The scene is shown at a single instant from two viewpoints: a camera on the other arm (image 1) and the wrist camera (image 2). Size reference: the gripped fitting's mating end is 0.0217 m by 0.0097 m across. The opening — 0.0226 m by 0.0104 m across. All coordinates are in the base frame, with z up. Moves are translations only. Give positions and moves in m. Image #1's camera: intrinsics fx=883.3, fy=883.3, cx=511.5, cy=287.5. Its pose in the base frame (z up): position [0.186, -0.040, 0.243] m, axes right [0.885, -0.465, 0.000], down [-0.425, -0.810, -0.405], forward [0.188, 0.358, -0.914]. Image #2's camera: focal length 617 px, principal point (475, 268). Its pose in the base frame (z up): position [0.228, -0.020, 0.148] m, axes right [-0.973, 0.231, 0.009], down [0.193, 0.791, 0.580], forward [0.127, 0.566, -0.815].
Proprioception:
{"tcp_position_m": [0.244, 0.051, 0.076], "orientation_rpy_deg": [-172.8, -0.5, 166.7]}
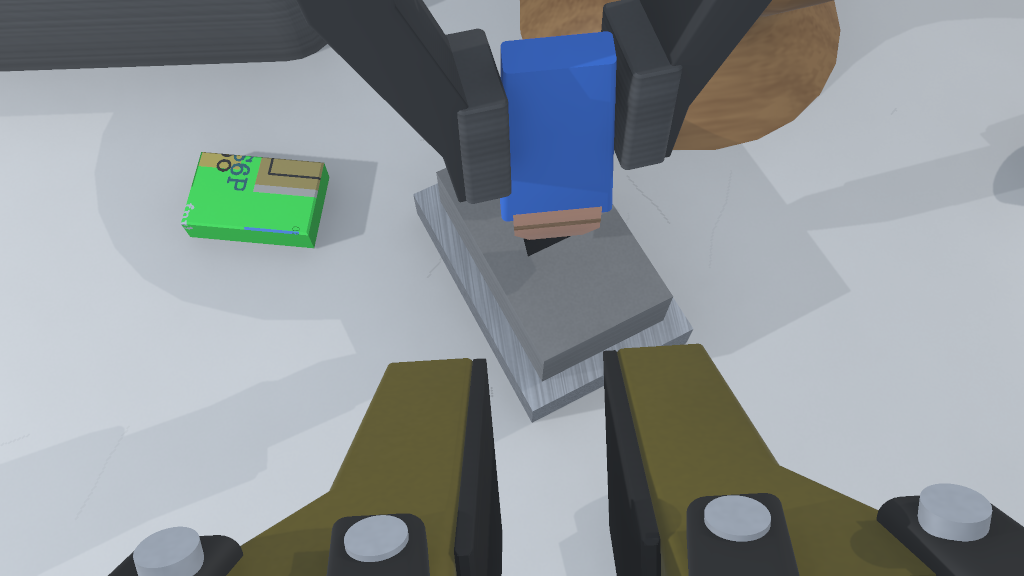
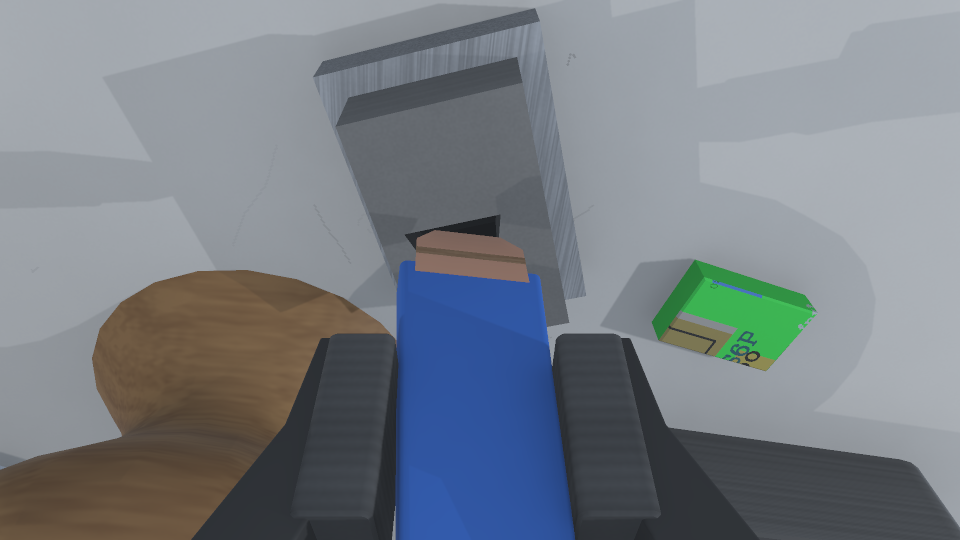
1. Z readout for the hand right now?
0.076
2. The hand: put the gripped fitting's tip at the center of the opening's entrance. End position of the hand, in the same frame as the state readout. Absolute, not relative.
[0.247, 0.056, 0.067]
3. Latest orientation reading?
[-172.8, -0.5, 166.7]
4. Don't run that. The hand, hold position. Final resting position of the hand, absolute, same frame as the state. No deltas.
[0.244, 0.051, 0.076]
